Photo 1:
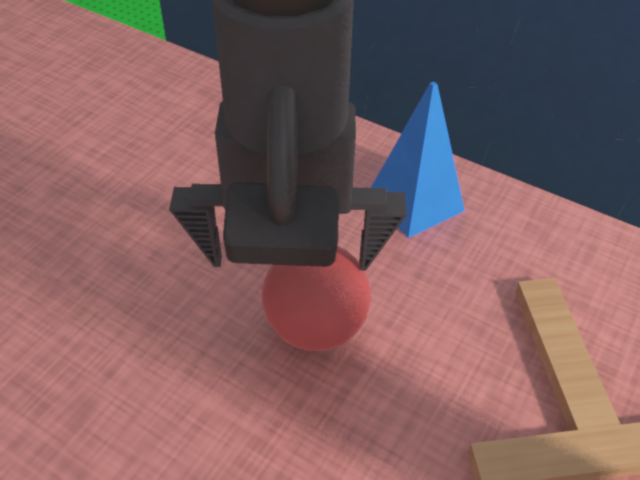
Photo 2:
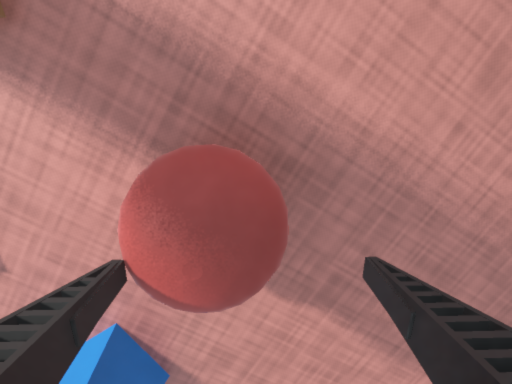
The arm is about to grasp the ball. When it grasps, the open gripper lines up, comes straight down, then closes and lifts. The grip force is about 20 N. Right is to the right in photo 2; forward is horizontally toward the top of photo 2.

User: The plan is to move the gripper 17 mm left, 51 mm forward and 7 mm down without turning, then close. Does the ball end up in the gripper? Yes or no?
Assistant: No
